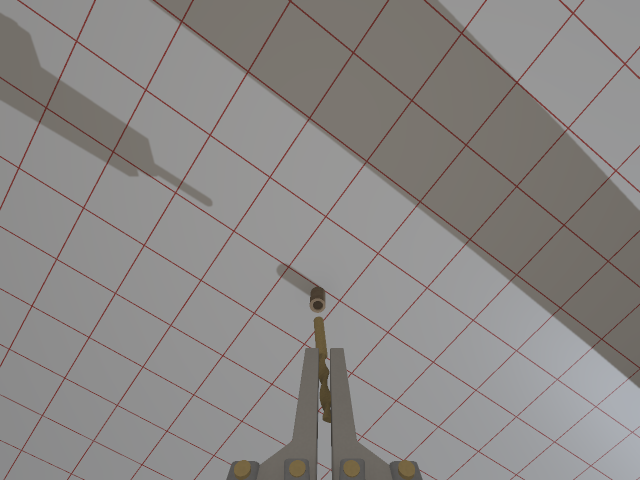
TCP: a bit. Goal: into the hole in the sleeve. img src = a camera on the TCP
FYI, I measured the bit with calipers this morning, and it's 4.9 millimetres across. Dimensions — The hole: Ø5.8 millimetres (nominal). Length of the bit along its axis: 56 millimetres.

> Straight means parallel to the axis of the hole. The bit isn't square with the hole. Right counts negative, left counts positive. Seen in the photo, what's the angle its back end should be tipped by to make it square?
5°
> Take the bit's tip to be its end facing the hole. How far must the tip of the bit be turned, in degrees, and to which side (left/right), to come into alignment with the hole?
5 degrees, right
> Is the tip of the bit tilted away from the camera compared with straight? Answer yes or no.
no
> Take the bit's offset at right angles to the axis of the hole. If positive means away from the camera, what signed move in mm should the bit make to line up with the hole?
+9.9 mm
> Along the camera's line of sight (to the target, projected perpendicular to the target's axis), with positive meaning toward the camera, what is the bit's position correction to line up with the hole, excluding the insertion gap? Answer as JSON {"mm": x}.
{"mm": -9.9}
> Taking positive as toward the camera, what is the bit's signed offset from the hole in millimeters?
+9.9 mm
